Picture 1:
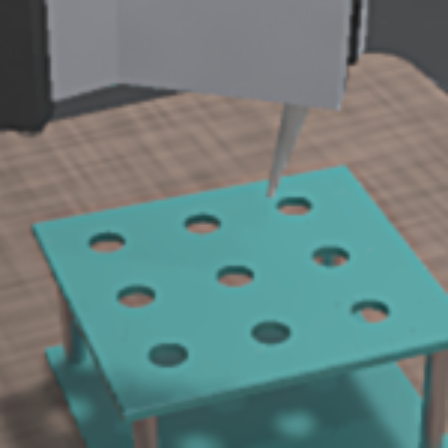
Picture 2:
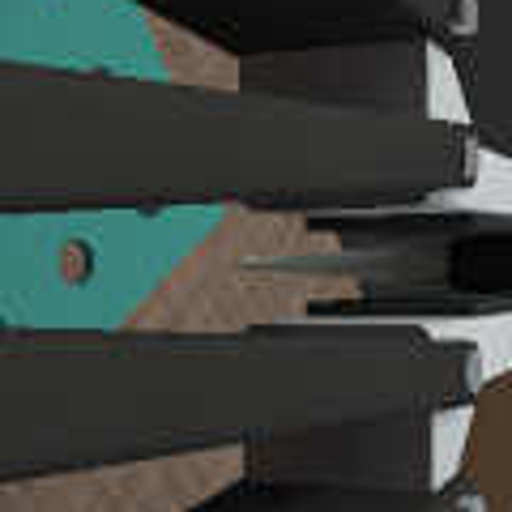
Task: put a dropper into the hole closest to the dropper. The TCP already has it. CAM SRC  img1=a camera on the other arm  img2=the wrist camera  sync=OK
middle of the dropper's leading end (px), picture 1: (269,195)
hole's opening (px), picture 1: (271,332)
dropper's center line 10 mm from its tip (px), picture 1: (283,149)
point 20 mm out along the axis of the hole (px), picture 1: (270,242)
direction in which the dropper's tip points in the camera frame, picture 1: [-0.26, 0.68, 0.69]
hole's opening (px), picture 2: (76,262)
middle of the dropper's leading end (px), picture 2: (237,264)
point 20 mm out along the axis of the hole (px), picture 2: (180,260)
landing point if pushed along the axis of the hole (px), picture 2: (76,266)
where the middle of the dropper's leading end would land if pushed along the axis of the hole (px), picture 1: (270,334)

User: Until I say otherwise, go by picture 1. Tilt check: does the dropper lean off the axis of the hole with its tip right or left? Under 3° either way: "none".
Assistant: left

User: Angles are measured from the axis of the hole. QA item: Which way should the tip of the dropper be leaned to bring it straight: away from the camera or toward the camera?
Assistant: The tip should be leaned 4° toward the camera.

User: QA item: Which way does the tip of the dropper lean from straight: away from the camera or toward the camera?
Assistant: The tip leans 4° away from the camera.
